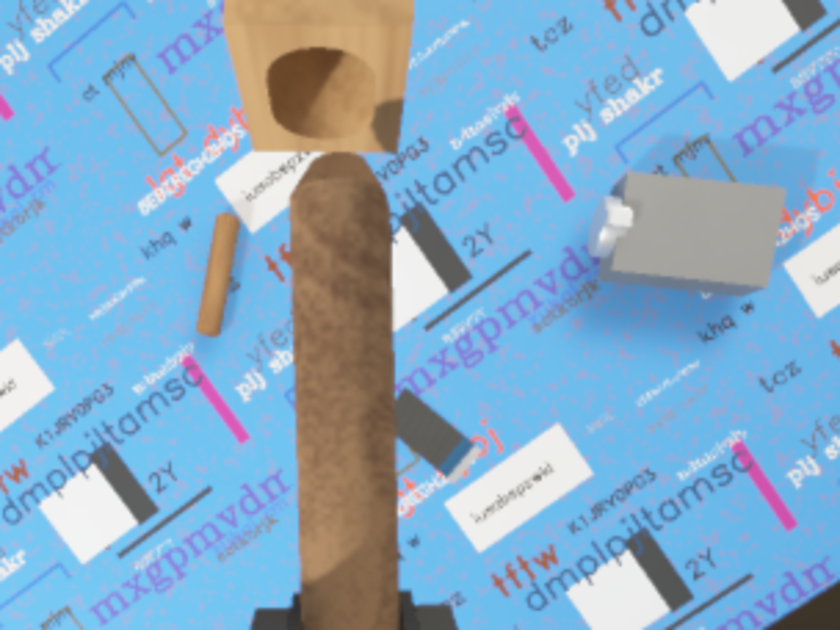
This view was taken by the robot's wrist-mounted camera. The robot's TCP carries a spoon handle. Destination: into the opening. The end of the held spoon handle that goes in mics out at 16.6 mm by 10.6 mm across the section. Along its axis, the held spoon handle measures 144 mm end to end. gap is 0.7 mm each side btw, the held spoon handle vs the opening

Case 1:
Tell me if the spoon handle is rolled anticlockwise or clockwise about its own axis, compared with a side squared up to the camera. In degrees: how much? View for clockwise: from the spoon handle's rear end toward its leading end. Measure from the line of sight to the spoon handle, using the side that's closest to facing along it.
Anticlockwise, 8°

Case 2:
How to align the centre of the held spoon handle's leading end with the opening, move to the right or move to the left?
Left

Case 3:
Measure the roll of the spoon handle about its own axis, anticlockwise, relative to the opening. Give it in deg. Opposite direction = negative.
+8

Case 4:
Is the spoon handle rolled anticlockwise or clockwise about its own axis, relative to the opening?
Anticlockwise

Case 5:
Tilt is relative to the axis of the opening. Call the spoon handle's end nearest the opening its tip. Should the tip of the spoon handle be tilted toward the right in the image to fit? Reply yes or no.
yes

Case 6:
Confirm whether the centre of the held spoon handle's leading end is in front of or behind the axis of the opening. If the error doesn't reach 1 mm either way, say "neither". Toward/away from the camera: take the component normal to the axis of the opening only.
neither

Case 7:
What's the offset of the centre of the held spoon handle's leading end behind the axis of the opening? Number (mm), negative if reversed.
+1

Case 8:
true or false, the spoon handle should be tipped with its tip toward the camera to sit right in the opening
false

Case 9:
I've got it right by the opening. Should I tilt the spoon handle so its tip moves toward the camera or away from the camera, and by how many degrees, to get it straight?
Tip away from the camera, 3°
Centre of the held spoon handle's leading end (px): (340, 171)
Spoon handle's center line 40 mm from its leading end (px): (349, 526)
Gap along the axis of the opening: 8 mm
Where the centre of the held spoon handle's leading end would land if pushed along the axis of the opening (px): (343, 101)
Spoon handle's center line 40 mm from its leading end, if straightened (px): (325, 526)
